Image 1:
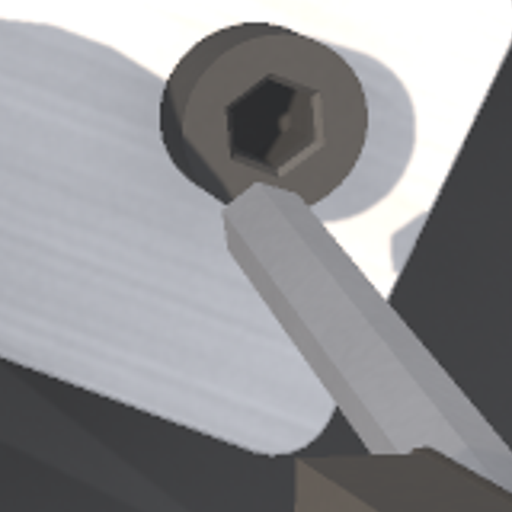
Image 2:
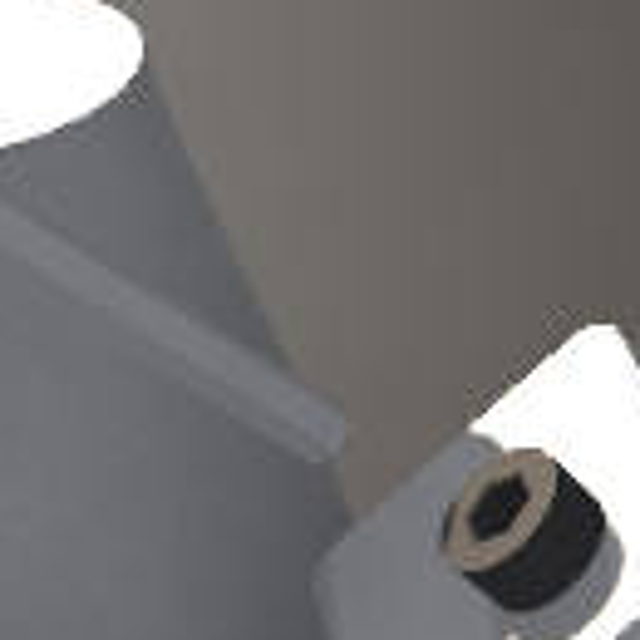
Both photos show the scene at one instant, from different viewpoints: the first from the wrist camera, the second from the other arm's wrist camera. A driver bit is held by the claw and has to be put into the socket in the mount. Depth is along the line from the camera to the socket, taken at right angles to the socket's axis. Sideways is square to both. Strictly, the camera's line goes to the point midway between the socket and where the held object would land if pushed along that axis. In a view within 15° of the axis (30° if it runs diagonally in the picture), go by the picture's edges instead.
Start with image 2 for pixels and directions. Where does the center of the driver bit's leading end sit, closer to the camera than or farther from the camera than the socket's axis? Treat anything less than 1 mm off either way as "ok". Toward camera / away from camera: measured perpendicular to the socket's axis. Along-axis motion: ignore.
Farther

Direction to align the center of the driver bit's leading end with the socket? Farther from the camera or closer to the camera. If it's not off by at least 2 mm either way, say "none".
Closer

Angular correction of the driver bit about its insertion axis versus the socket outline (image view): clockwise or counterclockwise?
clockwise

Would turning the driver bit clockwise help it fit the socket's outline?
Yes.

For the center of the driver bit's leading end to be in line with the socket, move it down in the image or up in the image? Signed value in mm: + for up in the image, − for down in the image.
4

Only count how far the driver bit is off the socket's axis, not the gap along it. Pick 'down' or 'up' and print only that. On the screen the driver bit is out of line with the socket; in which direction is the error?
down

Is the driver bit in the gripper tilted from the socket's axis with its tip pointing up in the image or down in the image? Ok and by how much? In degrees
Up, 7.3 degrees

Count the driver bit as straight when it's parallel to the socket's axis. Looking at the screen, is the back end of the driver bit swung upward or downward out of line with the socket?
downward
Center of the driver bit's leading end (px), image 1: [261, 220]
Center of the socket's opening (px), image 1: [275, 125]
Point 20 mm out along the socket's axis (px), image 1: [362, 174]
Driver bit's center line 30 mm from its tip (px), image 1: [390, 388]
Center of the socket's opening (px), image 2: [497, 508]
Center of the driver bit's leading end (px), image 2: [333, 437]
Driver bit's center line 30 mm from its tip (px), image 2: [36, 254]
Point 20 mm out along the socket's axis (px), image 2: [341, 373]
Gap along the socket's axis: 14 mm
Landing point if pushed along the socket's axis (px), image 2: [444, 529]
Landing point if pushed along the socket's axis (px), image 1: [206, 182]

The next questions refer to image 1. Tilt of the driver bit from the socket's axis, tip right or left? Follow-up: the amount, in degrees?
Right, 1.2 degrees
